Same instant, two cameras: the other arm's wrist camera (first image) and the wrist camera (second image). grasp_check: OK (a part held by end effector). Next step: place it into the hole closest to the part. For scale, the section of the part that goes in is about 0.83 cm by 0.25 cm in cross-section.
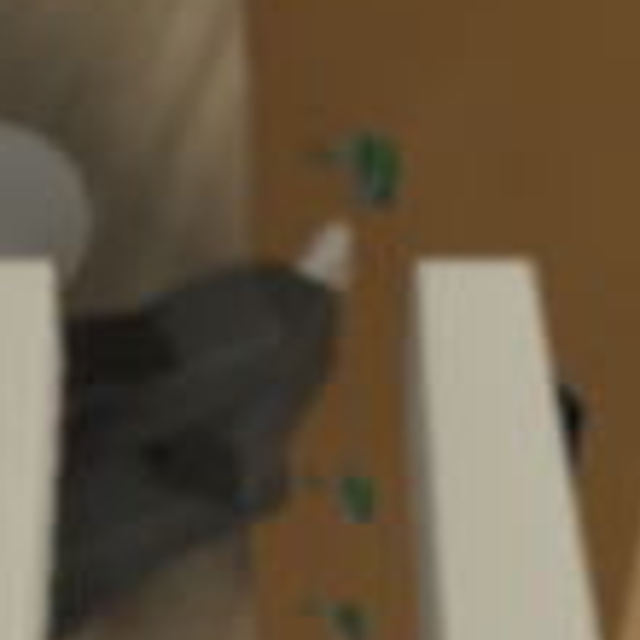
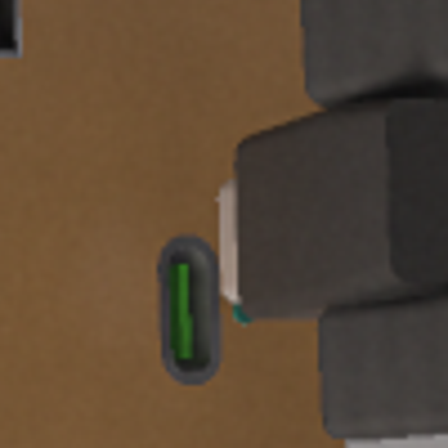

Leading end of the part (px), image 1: (337, 250)
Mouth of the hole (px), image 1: (374, 171)
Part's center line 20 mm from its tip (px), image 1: (227, 426)
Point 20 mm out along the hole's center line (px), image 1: (262, 342)
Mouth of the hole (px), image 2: (189, 310)
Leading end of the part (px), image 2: (234, 241)
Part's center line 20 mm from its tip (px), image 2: (398, 201)
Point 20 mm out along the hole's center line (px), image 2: (343, 275)
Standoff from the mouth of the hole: 6.4 mm
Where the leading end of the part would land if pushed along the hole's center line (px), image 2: (189, 254)
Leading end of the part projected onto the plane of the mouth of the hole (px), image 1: (370, 198)
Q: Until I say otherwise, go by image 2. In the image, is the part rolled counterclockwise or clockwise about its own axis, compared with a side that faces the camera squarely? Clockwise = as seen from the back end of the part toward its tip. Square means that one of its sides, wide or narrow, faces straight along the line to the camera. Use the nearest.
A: Clockwise
